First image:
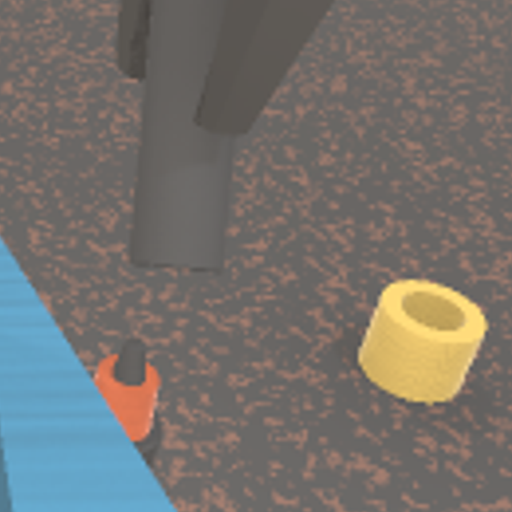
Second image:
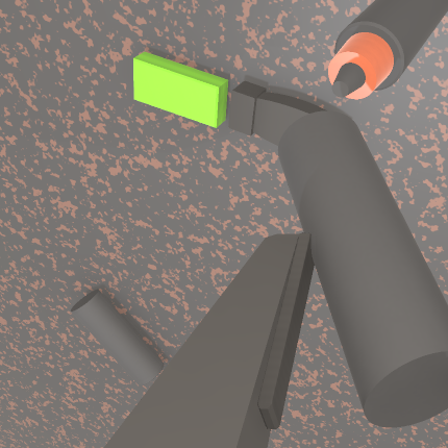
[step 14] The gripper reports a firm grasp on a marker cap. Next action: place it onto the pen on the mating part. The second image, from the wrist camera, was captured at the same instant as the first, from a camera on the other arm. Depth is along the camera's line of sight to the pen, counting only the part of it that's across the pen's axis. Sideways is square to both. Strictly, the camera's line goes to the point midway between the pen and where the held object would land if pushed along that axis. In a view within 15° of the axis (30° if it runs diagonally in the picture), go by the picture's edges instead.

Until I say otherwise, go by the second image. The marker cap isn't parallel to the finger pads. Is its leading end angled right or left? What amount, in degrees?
left, 24°
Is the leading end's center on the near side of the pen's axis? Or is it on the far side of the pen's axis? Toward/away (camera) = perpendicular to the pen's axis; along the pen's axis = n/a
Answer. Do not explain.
far side
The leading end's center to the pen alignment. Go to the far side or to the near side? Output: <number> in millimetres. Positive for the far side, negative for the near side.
-2.4
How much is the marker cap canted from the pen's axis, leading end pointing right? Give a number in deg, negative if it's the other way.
-34
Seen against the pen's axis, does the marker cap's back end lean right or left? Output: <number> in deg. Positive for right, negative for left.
+34
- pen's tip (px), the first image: [136, 344]
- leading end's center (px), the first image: [175, 268]
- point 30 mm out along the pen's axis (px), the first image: [174, 197]
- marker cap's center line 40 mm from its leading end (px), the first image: [197, 26]
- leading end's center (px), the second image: [319, 144]
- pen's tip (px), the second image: [340, 89]
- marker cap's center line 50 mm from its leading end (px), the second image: [419, 382]
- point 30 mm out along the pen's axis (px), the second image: [272, 166]
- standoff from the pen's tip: 14.8 mm
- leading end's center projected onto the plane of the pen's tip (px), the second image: [348, 109]
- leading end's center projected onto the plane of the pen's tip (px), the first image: [156, 337]
